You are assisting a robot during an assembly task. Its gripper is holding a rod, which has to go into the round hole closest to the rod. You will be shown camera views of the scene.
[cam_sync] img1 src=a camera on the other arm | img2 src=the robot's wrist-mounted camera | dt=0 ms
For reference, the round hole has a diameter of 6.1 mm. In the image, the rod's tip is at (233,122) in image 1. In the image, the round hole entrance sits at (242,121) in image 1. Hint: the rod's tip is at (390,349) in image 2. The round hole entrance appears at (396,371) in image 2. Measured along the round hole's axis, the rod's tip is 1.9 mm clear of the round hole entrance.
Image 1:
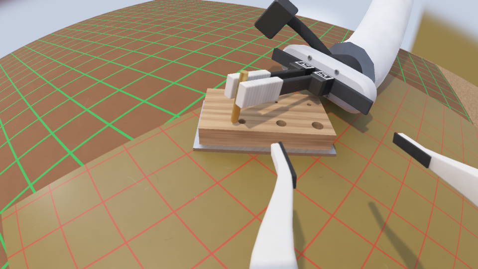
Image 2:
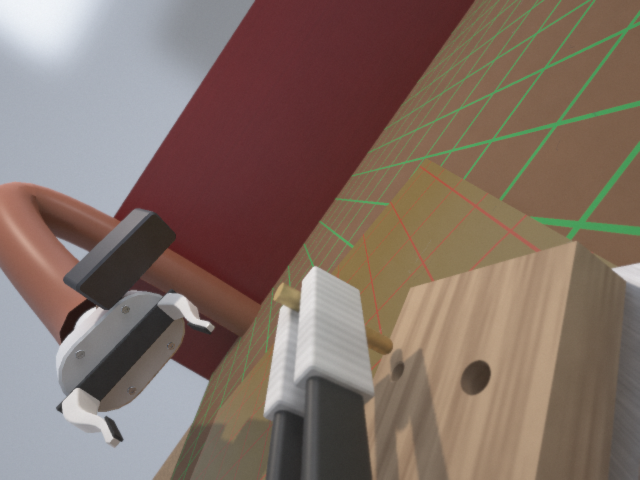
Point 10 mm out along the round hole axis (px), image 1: (243,110)
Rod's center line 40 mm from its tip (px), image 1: (243,74)
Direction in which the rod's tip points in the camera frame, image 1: [-0.18, 0.79, 0.59]
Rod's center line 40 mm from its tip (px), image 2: (285,294)
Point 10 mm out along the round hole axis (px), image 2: (370,354)
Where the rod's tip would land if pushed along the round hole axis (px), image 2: (395,352)
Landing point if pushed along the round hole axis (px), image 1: (233,124)
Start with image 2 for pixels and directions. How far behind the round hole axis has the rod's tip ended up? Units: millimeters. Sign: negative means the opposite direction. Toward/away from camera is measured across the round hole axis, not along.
+6.5
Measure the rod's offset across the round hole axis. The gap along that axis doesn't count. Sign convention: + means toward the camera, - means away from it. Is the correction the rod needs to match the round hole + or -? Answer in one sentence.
The correction is +.
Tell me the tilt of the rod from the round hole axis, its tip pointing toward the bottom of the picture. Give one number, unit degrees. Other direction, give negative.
-5.6
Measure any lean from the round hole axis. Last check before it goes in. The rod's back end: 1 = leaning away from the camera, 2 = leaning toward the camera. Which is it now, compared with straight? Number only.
2
